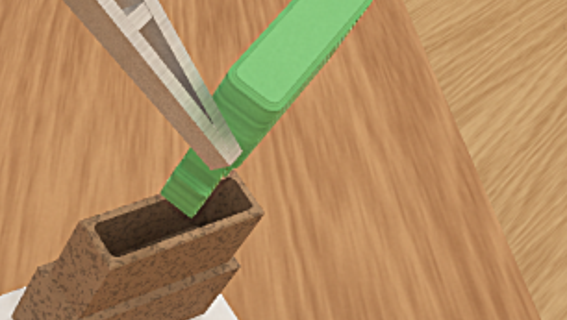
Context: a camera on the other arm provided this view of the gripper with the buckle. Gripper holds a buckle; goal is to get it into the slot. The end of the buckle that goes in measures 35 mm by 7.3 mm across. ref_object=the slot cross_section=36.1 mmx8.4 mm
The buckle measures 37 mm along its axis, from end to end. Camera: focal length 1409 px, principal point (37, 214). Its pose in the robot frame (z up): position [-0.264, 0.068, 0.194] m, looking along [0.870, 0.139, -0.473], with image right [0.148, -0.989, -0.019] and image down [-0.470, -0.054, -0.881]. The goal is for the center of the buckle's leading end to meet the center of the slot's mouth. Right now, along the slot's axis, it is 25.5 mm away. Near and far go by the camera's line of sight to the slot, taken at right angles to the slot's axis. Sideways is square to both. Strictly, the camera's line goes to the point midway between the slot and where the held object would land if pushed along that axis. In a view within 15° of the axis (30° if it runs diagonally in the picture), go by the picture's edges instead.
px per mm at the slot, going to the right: 5.0

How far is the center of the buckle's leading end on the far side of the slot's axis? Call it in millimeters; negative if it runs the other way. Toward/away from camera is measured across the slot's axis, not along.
-4.1

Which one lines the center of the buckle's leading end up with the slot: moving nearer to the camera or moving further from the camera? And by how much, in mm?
further, 4.1 mm
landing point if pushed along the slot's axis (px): (168, 230)

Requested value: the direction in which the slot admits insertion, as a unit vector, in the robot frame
[0.39, 0.36, -0.85]

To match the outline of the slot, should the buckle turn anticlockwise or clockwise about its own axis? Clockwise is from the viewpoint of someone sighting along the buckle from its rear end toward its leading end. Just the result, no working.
clockwise
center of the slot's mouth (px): (175, 216)
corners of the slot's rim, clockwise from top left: (91, 224), (232, 175), (254, 207), (113, 259)

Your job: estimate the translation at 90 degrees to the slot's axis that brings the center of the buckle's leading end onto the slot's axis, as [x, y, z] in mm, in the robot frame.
[3.8, -1.0, 1.3]

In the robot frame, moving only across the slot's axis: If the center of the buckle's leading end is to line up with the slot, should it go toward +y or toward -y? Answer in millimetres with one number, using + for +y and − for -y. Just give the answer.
-1.0
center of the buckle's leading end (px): (217, 156)

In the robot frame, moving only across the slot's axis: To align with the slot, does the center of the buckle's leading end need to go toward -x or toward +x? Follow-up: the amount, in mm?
+x, 3.8 mm
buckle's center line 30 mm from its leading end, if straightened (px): (286, 52)
